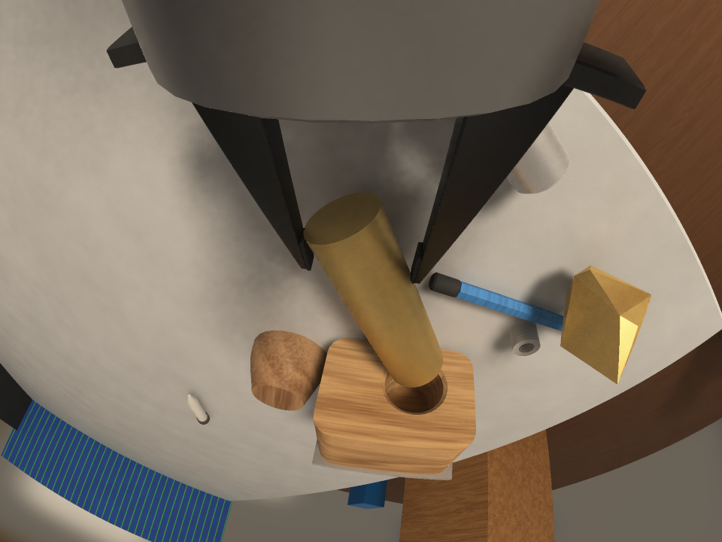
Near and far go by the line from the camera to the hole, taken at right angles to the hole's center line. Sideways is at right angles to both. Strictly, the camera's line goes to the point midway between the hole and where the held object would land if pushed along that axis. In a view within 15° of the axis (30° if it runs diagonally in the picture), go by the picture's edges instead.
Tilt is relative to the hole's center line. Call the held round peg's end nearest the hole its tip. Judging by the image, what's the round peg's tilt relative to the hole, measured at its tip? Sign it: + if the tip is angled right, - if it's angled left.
24.0°
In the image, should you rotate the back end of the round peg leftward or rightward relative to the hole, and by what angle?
Rightward, 24.0°
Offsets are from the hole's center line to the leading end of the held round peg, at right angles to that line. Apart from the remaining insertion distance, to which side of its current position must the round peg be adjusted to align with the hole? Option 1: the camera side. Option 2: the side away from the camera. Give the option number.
1
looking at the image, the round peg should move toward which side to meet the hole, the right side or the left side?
the right side
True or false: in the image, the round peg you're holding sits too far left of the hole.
True
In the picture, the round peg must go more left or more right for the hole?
More right
